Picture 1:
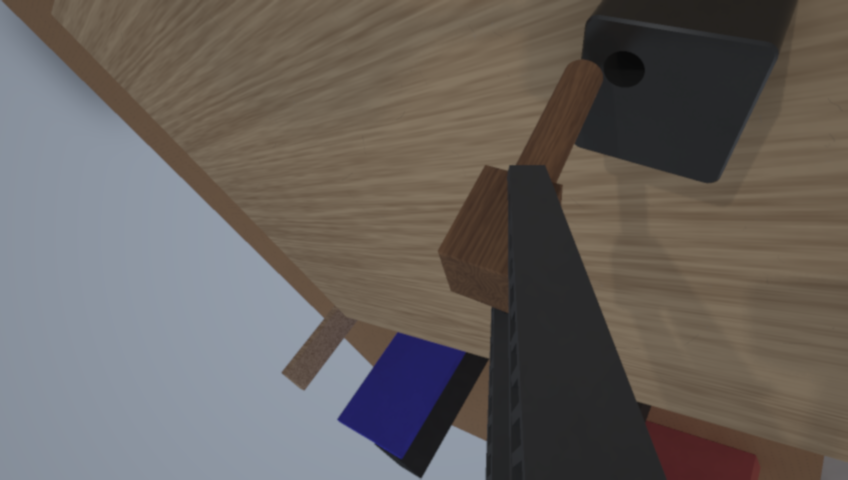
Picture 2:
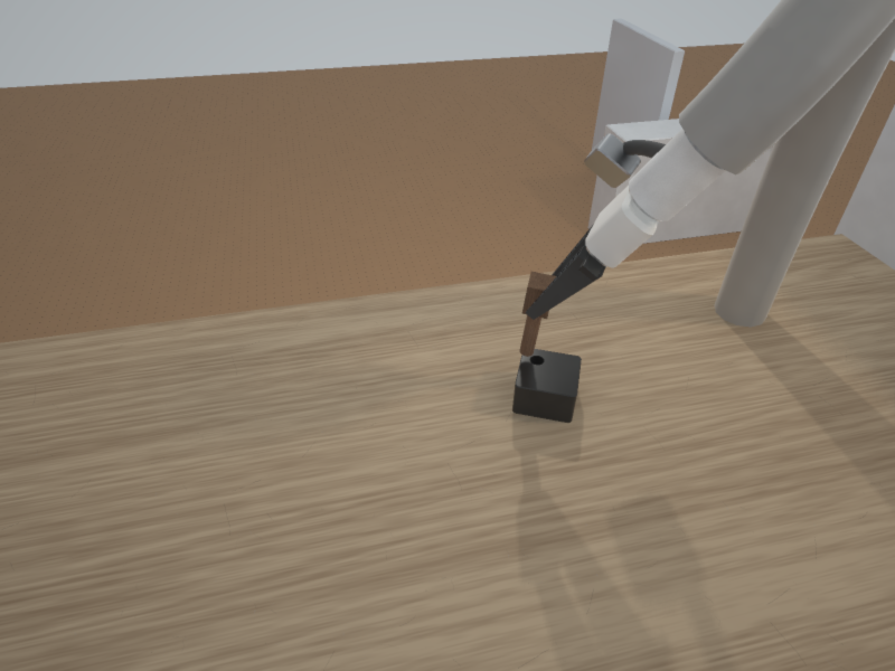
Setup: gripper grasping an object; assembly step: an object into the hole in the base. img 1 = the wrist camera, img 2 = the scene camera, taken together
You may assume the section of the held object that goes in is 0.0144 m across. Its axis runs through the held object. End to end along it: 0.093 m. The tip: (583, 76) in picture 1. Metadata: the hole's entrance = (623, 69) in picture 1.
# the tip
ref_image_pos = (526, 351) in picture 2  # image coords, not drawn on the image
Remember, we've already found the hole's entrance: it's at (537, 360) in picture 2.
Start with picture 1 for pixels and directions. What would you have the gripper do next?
Tilt the object's rear end 6 deg left and 3 deg to the near side, pivoting on its tip. Shift the object 11.1 mm right and 3.8 mm to the near side. Then guide it straight in.
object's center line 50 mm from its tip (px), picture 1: (535, 175)
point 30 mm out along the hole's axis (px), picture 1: (593, 118)
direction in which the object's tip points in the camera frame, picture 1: [0.45, -0.79, 0.43]
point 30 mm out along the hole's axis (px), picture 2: (540, 337)
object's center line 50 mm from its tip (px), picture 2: (534, 315)
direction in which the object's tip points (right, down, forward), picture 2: [-0.06, 0.70, 0.71]
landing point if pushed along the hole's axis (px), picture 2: (525, 358)
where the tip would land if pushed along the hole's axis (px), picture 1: (592, 62)
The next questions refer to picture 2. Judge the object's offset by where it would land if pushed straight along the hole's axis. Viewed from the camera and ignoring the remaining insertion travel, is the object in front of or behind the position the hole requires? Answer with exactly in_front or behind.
behind
